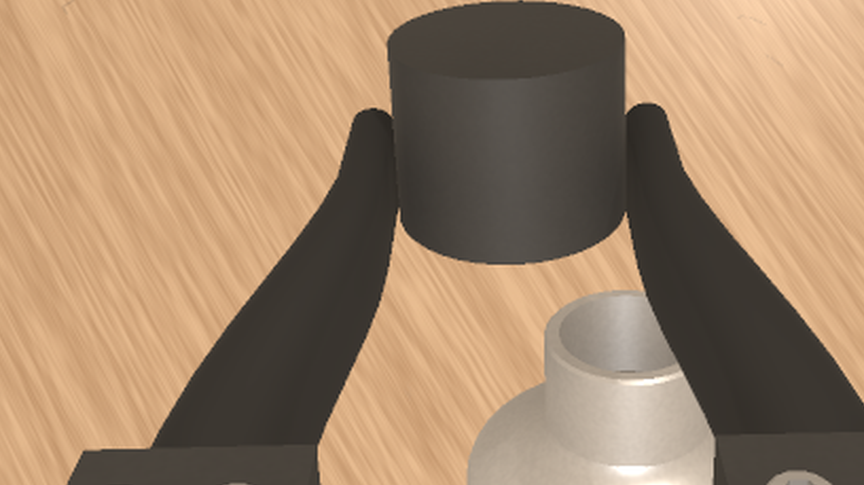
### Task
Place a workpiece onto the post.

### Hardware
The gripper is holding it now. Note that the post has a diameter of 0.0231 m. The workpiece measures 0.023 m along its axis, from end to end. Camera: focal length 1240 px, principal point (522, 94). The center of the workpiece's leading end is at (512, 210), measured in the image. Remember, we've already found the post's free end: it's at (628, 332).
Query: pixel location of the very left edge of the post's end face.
(547, 332)
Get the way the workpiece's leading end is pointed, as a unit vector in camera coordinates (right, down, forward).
[0.03, 0.93, 0.37]
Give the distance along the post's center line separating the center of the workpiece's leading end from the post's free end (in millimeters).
22
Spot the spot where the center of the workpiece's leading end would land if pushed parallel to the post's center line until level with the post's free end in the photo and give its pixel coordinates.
(517, 356)
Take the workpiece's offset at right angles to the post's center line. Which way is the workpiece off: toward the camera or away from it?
Toward the camera, 6 mm.
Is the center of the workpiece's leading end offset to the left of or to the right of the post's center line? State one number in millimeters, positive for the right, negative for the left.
-15
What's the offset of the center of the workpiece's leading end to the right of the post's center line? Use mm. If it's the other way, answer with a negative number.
-15
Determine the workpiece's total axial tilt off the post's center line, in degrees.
1
